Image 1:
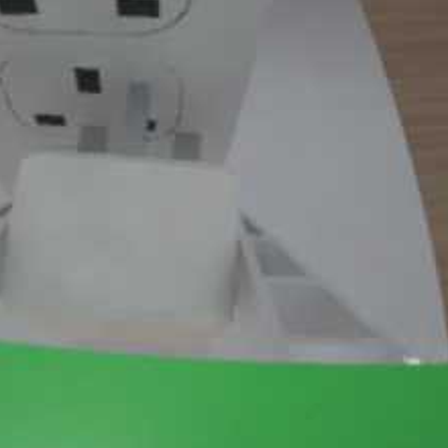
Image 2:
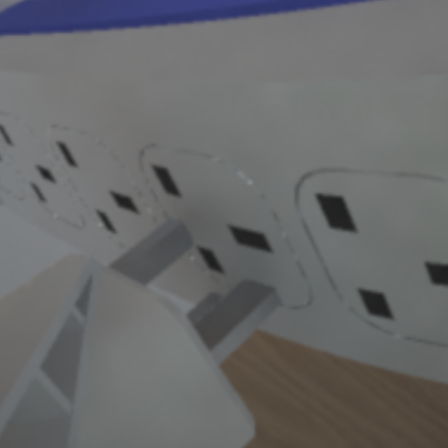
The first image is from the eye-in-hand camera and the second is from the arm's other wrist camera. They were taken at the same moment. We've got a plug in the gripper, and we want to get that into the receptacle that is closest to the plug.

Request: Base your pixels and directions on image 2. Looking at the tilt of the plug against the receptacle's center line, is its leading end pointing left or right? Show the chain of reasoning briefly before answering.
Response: Leading end at [236, 279]
30 mm back along its center line: [120, 380]
If it were straight, that would be at [123, 383]
The difference has a component of 4.7 px left
At about 5.57 px/mm, that's 4.7 / 5.57 = 0.8 mm
Its tail end leans asin(0.8 / 30) = 2° that way, so its leading end points right
So: right

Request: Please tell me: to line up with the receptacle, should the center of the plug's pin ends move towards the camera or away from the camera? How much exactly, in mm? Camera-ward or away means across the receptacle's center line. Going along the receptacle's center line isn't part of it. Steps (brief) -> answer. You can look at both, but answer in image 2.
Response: Image 2: leading end at [236, 279], receptacle at [221, 231]
Image 1: leading end at [140, 111], receptacle at [91, 100]
Let g be the gap along the axis, d the offset away from image 2's camera, and s the offset to the right in image 2
s ≈ 8.8 mm
In image 2 it looks 5.0 mm out along the axis: 0.91 g + 0.42 d - 0.02 s = 5.0
In image 1 it looks 11.2 mm across the axis (right is positive): 0.77 d + 0.64 s = 11.2
Solving: g = 2.4 mm, d = 7.2 mm
So: 7.2 mm towards

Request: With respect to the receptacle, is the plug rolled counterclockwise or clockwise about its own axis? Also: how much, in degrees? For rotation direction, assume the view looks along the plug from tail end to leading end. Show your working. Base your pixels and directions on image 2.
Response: Across its leading end, its midline runs from [209, 228] to [261, 323]
Matched to the receptacle, that would run from [209, 228] to [261, 323]
So it's rolled about 0°
So: 0 degrees

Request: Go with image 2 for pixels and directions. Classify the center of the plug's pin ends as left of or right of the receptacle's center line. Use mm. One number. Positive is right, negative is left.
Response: 8.8
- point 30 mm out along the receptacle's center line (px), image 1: [73, 225]
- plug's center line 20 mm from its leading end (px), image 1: [131, 194]
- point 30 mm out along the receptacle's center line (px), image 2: [102, 335]
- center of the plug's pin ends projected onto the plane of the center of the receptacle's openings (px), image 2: [244, 271]
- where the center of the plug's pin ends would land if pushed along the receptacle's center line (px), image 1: [141, 102]
